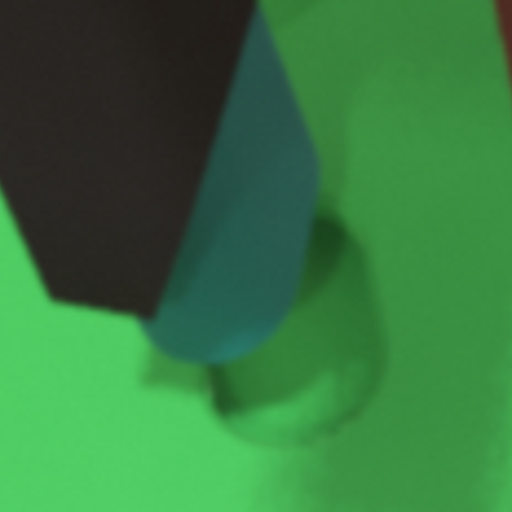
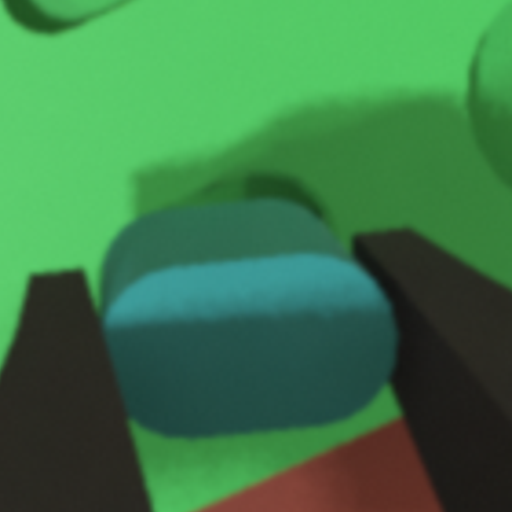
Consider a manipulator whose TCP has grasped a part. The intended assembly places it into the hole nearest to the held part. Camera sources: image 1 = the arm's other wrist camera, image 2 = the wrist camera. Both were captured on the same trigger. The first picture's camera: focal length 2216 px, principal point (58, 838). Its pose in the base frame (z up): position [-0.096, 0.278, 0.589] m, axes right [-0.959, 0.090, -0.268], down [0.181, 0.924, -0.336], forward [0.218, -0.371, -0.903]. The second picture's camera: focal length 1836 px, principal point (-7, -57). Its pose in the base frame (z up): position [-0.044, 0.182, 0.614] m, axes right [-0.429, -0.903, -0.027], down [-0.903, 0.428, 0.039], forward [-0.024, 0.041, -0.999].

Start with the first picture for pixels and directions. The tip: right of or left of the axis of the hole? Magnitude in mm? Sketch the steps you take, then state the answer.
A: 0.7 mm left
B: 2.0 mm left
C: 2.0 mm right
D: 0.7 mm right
Tip at (228, 237), hole at (284, 314)
Gap along the axis ≈ 10.7 mm
Pushed straight in, it lands at (256, 320)
Its miss has a component of 27.7 px left
Scale that way ≈ 13.67 px/mm
Offset = 27.7 / 13.67 = 2.0 mm
Final answer: B
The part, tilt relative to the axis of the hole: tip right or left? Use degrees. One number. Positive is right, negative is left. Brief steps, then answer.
Tip at (228, 237)
10 mm back along its center line: (188, 153)
If it were straight, that would be at (198, 149)
The difference has a component of 10.2 px left
At about 15.38 px/mm, that's 10.2 / 15.38 = 0.7 mm
Its back end leans asin(0.7 / 10) = 4° that way, so its tip points right
Final answer: 4
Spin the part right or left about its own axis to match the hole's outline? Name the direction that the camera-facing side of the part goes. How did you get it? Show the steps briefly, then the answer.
Across its tip, its midline runs from (150, 237) to (308, 237)
Matched to the hole, that would run from (149, 260) to (308, 214)
So it's rolled about 19° left
Final answer: right
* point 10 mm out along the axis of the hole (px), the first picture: (258, 236)
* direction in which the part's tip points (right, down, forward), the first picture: [0.33, 0.32, 0.89]
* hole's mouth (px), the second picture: (217, 268)
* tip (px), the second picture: (219, 273)
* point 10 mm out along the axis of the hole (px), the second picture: (229, 293)
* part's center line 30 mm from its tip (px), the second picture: (246, 344)
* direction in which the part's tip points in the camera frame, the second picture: [0.06, 0.02, 1.00]
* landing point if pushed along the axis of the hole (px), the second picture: (208, 247)
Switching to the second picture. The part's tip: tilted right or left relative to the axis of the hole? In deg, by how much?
right, 2 degrees
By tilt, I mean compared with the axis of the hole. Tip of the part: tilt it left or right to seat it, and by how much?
Left by 2°
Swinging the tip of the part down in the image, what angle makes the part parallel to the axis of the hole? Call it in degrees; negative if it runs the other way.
-3
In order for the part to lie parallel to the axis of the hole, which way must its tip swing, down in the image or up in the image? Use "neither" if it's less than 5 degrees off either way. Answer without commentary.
neither
